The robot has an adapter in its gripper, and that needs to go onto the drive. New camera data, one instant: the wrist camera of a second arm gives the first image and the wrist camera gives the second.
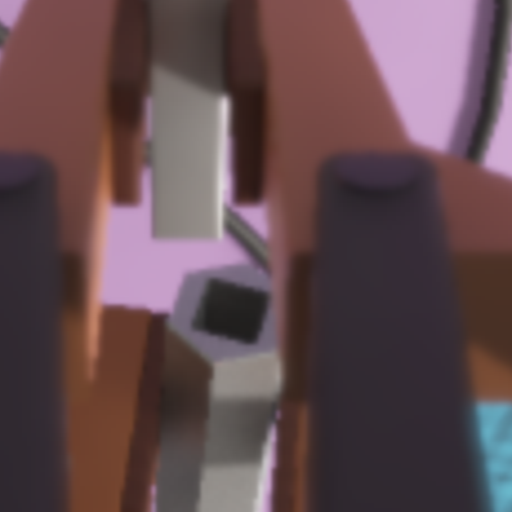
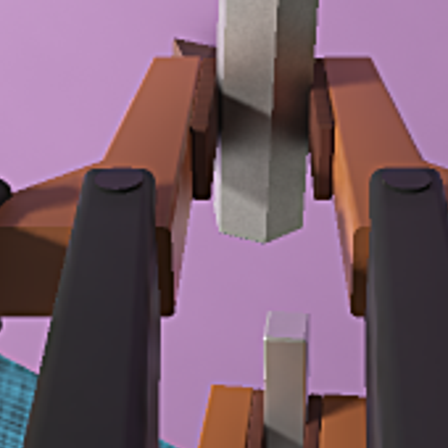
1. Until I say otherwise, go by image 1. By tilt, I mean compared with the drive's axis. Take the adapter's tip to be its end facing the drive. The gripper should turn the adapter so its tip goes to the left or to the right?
So the tip goes to the left.
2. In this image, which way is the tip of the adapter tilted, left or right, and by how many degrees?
Right, 3 degrees
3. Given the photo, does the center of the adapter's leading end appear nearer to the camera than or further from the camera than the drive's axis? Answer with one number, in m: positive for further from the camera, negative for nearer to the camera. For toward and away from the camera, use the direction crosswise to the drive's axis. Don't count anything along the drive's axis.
0.0027
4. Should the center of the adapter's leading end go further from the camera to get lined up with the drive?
no
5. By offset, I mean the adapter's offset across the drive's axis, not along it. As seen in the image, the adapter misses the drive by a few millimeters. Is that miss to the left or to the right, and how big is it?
To the right, 4.4 mm
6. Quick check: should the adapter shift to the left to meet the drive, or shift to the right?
It should shift to the left.
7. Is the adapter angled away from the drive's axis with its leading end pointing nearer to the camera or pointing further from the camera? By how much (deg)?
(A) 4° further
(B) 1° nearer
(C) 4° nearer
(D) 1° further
C
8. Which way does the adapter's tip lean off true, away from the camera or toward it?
Toward
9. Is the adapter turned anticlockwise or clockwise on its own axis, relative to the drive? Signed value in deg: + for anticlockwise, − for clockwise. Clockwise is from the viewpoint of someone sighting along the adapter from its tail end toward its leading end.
16
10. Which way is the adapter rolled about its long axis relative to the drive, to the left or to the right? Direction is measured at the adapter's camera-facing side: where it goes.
left
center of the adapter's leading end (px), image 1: (231, 310)
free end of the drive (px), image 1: (186, 216)
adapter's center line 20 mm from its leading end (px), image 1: (219, 417)
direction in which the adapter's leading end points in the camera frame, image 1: [0.05, -0.71, -0.71]
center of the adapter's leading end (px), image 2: (257, 218)
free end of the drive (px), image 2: (287, 324)
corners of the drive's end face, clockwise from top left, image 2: (270, 310), (307, 313), (304, 338), (266, 336)
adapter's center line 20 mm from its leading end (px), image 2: (263, 89)
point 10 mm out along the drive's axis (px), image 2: (287, 270)
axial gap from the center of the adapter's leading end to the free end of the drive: 0.0168 m
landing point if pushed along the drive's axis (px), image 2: (259, 310)
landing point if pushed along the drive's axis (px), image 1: (235, 195)
